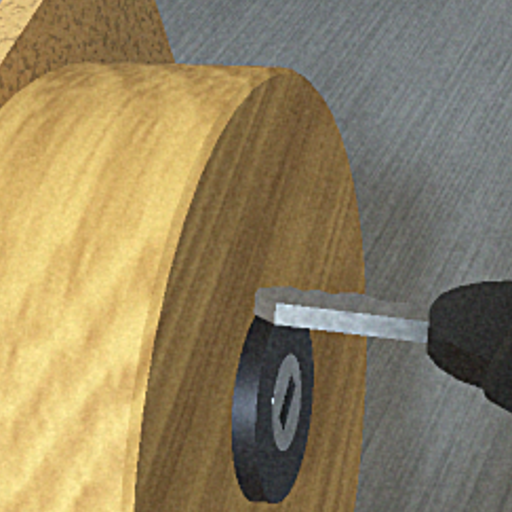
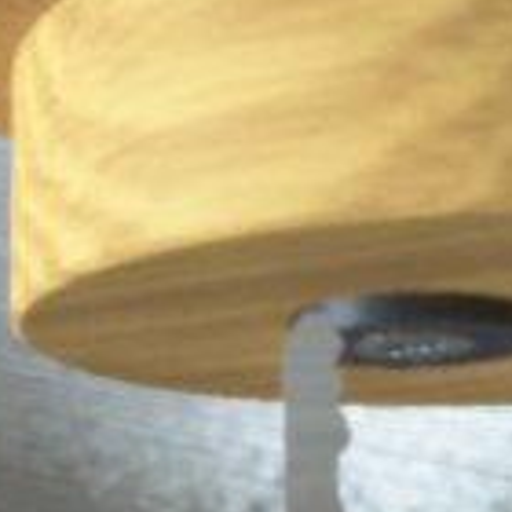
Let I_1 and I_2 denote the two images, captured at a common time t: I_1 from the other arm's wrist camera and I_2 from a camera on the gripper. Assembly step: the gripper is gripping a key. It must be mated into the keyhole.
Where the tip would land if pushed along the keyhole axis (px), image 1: [254, 300]
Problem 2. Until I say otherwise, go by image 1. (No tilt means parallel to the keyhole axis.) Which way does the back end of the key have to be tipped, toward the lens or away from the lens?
Toward the lens
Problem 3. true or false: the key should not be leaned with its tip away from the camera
false
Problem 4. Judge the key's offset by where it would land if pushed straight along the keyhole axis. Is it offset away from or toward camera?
Toward
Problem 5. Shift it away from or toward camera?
Away
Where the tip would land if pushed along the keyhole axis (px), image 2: [313, 310]
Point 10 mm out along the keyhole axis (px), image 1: [364, 406]
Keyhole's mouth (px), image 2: [413, 346]
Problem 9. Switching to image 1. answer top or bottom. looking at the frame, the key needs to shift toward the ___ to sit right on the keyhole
bottom
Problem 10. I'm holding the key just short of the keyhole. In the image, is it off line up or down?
up
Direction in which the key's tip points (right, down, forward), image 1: [-0.99, -0.12, 0.03]
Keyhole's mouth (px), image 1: [287, 402]
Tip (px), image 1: [257, 300]
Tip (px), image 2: [313, 313]
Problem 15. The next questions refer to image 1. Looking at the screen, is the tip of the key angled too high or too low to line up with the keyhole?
Too high
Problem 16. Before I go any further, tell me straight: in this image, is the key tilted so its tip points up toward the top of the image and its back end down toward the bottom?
Yes
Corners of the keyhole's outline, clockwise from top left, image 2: [376, 347], [437, 339], [450, 344], [391, 352]
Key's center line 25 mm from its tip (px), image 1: [474, 327]
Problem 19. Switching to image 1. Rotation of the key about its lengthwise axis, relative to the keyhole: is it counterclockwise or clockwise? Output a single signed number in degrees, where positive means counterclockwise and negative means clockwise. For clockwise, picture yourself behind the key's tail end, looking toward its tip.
-31
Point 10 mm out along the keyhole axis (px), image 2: [416, 445]
